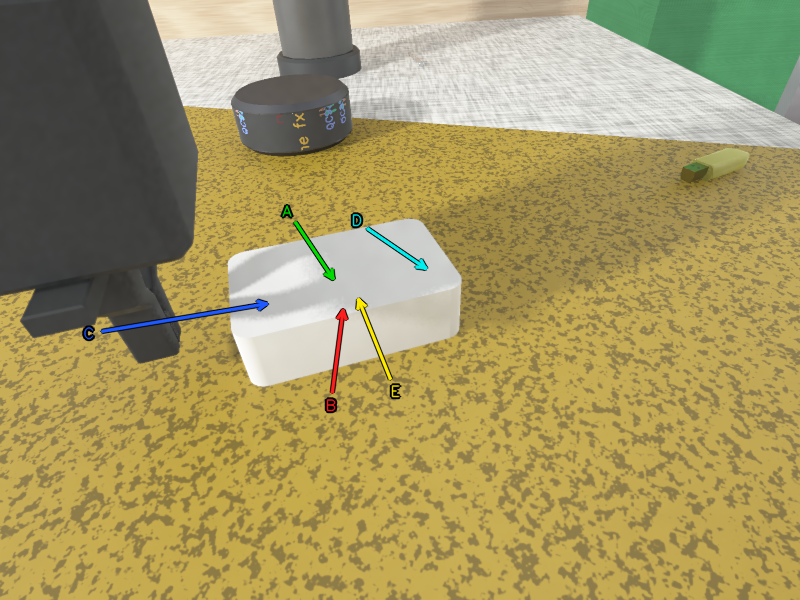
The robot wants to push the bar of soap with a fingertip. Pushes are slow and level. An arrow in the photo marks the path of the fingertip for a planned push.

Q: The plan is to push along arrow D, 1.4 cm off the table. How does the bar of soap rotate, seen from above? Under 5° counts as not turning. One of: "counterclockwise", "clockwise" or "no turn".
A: clockwise
